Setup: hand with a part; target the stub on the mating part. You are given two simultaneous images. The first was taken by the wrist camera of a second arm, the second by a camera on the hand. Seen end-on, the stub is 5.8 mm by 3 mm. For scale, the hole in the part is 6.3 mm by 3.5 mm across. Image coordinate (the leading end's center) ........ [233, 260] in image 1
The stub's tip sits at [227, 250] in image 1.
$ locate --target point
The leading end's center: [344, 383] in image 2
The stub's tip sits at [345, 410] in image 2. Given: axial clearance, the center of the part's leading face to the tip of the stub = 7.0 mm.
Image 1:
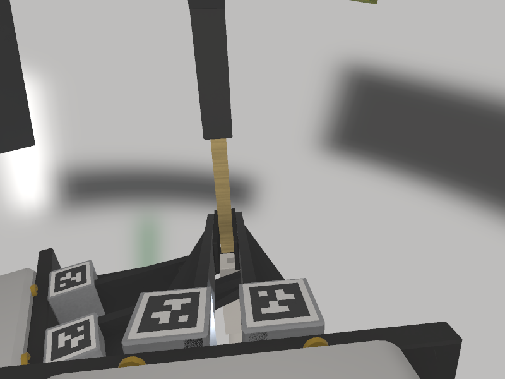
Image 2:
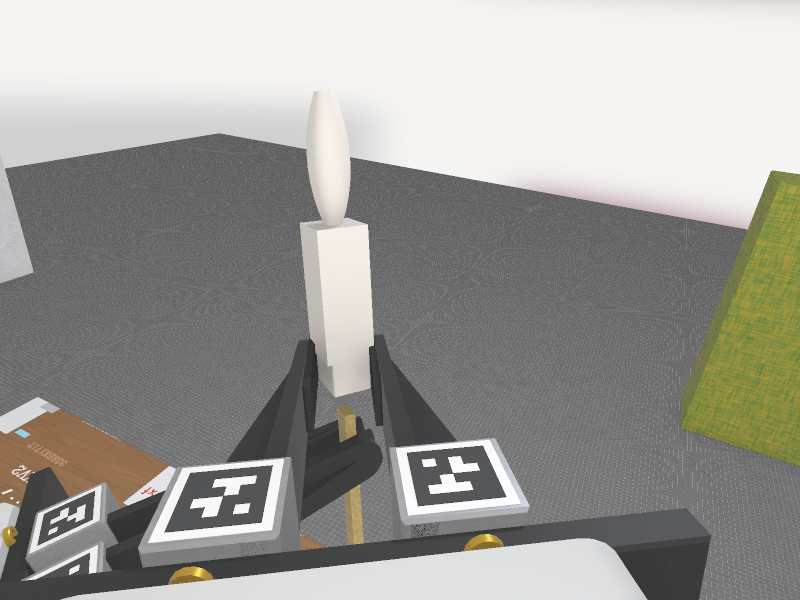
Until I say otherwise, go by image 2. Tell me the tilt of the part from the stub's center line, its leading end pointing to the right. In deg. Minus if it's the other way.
0
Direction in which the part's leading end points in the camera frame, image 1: [-0.03, -0.87, -0.50]
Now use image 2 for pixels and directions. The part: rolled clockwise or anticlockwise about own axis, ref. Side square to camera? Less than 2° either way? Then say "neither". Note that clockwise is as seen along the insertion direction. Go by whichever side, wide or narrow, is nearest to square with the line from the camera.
Anticlockwise
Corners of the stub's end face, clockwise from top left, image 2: [337, 407], [347, 404], [355, 413], [344, 416]
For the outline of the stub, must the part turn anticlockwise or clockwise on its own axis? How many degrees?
0°
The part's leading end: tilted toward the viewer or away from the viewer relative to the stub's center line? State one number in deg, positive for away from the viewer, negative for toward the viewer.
0
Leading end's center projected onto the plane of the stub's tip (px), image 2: [346, 405]
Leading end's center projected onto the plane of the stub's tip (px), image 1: [232, 248]
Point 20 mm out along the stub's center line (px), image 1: [230, 282]
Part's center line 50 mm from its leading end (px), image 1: [238, 329]
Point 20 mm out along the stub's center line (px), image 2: [341, 343]
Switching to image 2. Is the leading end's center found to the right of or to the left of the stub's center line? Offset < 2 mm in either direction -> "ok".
ok
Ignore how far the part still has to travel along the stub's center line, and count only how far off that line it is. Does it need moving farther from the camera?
No.
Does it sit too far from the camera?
Yes.
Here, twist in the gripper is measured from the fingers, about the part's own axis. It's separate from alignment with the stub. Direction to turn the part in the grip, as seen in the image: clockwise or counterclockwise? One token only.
clockwise
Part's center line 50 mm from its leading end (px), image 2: [331, 199]
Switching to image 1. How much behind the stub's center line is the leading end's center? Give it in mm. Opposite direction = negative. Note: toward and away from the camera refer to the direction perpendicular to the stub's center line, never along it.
+0.9
